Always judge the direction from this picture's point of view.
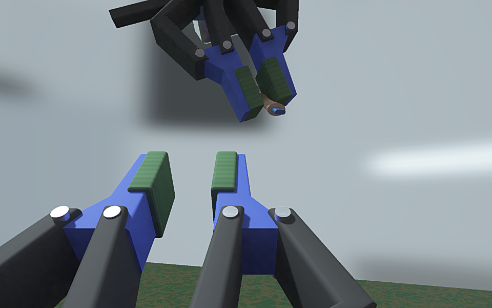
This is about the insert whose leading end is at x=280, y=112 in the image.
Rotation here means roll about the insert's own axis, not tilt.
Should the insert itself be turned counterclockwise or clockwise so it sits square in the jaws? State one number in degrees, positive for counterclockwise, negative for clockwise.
20

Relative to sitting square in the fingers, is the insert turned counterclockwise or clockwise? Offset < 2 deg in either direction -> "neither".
clockwise
